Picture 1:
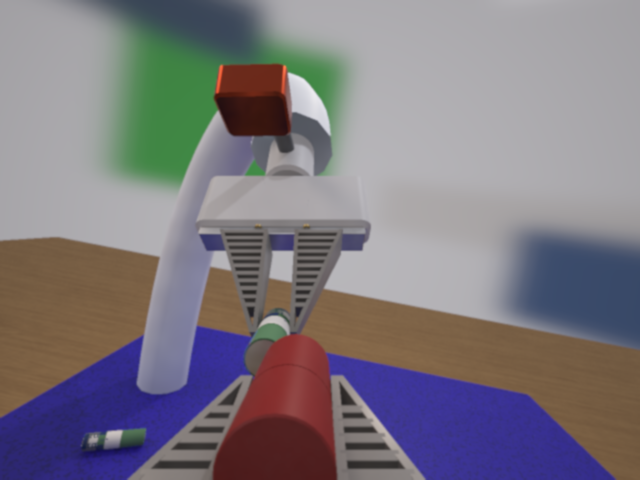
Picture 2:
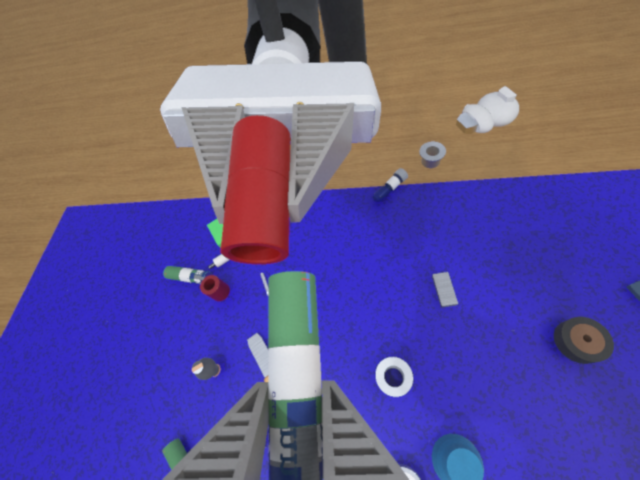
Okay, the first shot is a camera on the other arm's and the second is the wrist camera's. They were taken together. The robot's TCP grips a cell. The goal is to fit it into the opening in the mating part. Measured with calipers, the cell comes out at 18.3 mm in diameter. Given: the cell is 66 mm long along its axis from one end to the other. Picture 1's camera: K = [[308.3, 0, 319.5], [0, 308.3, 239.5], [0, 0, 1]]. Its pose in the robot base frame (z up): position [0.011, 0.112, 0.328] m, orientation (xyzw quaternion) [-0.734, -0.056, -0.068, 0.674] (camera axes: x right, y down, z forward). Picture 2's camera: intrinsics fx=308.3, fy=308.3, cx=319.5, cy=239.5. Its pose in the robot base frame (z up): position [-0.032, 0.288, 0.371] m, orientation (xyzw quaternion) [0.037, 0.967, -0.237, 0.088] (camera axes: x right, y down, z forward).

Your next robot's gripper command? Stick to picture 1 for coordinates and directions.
Swing the cell's tail end 2° right, pivoting on its leading end. Move the cell 14.1 mm right and 5.0 mm to the near side. Then guide it straight in.
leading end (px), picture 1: x=263, y=358
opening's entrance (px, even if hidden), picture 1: x=296, y=367
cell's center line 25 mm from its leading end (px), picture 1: x=270, y=340
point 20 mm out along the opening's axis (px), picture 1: x=299, y=350
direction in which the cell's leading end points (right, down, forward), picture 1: [0.04, -0.01, -1.00]
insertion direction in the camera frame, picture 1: [0.00, -0.01, -1.00]
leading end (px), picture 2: x=292, y=277
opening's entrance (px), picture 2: x=255, y=254
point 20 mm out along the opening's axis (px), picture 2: x=252, y=304
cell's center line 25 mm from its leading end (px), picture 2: x=293, y=344
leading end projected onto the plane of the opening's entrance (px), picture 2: x=292, y=253
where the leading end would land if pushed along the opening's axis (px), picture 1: x=259, y=367

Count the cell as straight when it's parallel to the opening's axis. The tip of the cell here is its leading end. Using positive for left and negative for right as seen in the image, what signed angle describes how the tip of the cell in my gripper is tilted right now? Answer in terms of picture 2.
2°

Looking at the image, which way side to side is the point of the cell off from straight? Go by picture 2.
Left
